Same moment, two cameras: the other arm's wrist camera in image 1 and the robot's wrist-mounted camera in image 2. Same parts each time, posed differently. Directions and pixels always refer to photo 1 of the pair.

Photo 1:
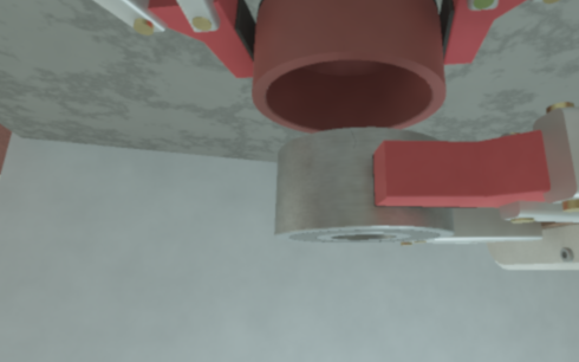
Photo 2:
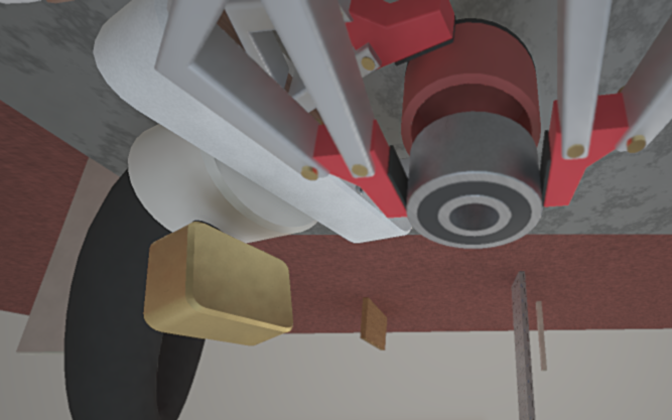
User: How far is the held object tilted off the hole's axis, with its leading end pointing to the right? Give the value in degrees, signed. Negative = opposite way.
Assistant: 0

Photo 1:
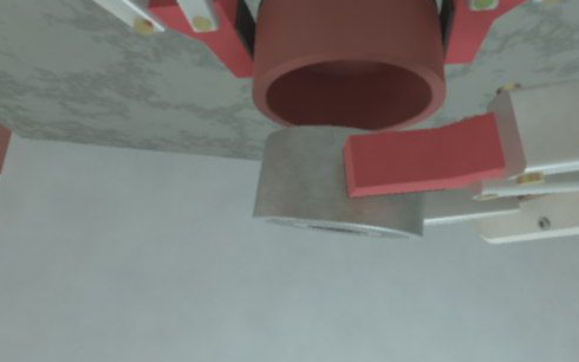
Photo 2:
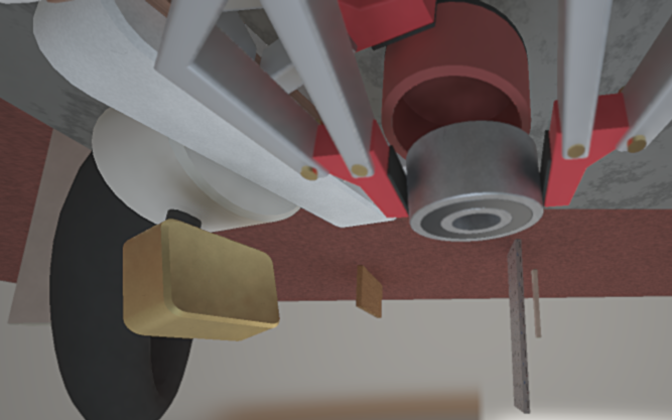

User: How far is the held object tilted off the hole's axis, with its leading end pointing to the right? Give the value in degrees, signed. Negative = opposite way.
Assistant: +7

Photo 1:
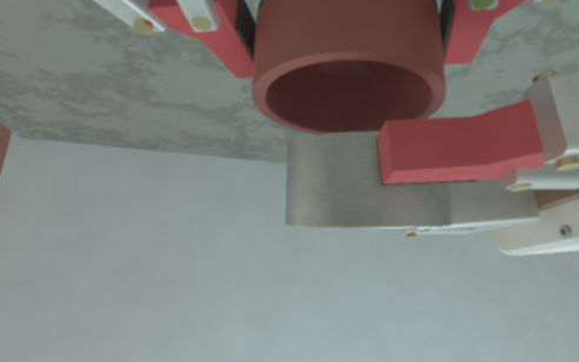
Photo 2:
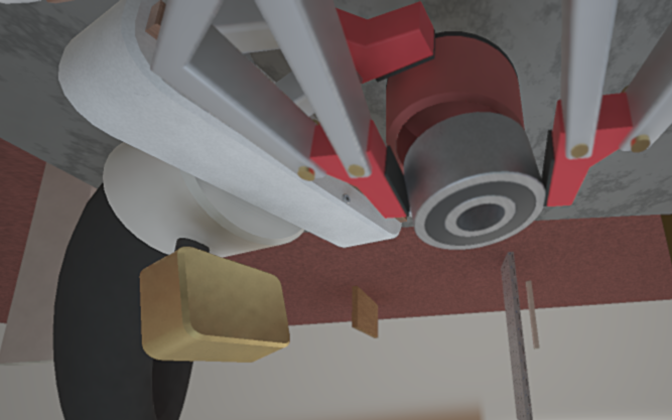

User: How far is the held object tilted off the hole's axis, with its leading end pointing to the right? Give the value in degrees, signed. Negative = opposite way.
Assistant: +1

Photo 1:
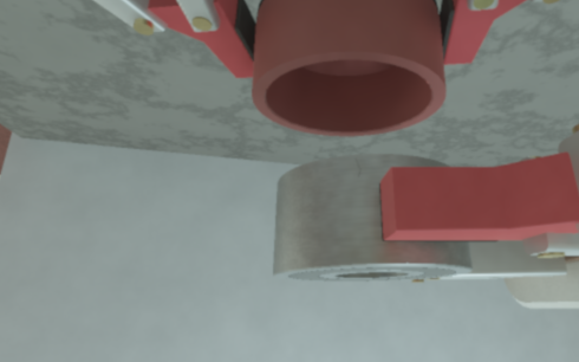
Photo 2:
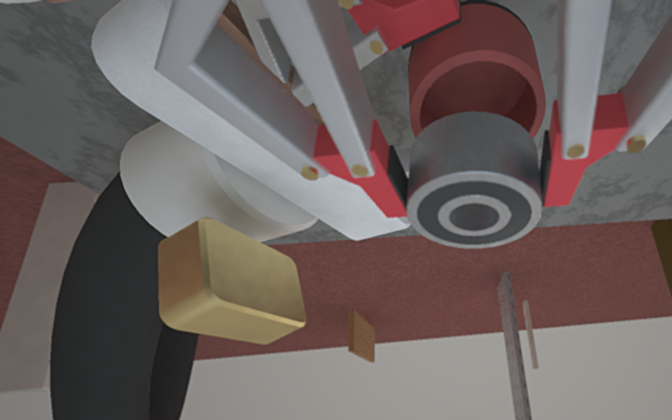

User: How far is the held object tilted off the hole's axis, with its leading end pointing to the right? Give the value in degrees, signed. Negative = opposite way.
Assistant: -1
